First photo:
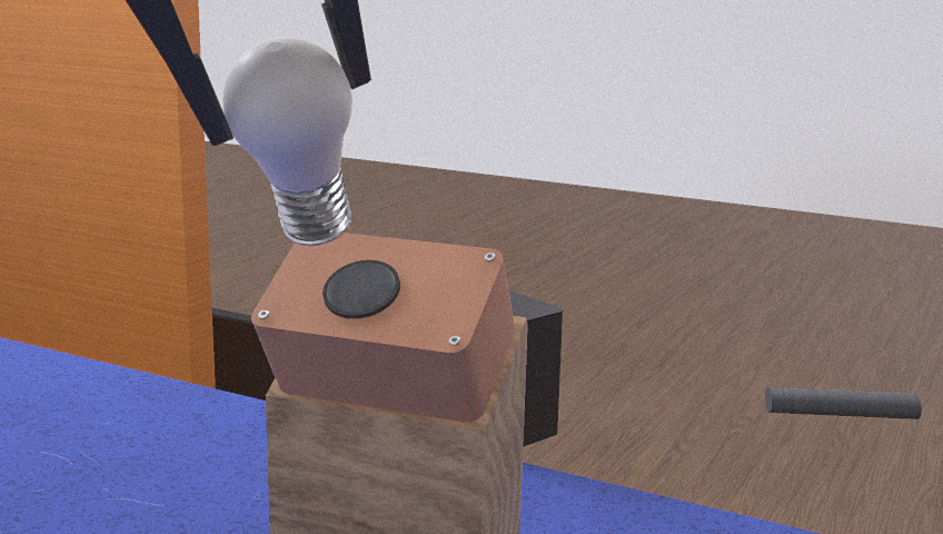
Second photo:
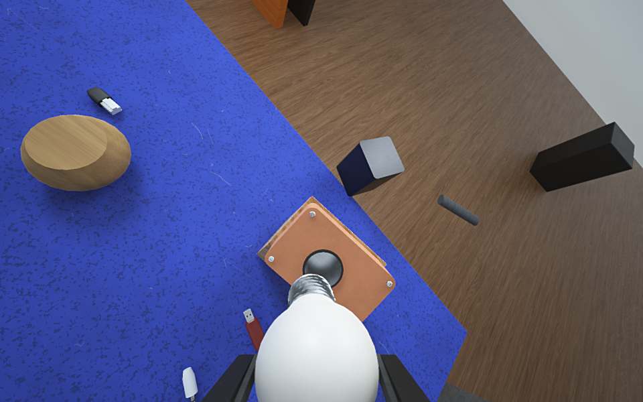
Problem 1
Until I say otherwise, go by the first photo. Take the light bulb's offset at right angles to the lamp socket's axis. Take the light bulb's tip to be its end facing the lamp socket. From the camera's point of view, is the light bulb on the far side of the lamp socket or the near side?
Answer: The near side

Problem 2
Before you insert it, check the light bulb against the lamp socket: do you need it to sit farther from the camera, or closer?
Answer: Farther

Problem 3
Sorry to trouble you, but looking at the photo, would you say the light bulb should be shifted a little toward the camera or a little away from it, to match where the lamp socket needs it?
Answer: away

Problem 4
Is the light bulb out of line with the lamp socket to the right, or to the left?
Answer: left

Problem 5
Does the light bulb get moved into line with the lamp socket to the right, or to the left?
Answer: right

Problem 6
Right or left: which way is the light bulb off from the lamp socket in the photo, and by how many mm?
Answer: Left, 8.6 mm

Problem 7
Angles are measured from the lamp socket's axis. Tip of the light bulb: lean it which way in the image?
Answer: Right
